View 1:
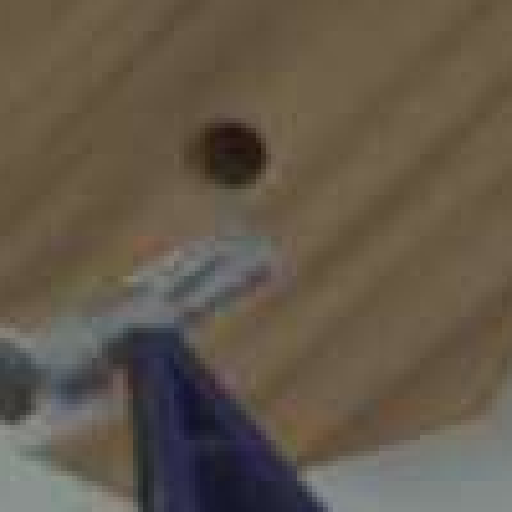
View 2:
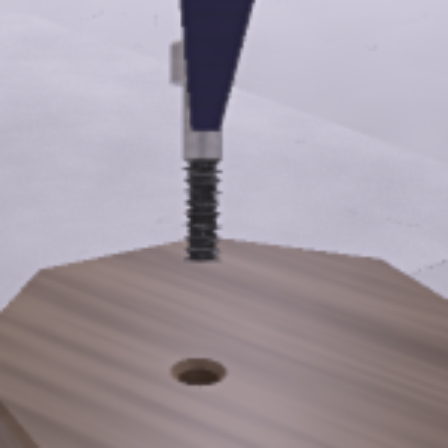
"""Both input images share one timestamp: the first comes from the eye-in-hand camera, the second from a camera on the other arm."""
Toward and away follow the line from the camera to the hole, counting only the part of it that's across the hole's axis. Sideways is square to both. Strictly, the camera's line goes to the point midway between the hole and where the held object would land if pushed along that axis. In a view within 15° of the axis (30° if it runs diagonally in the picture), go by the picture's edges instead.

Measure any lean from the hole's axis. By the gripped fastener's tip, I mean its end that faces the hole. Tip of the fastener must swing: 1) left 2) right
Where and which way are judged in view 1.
1

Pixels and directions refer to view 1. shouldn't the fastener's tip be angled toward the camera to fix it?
no

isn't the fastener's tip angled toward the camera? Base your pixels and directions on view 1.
yes

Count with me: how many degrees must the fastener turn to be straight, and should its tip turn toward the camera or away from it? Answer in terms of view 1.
9 degrees, away from the camera.

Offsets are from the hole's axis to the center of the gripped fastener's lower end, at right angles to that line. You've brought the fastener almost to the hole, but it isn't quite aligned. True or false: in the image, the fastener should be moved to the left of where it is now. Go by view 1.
True

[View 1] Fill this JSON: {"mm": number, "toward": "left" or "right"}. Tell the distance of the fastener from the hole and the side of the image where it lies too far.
{"mm": 5.0, "toward": "right"}
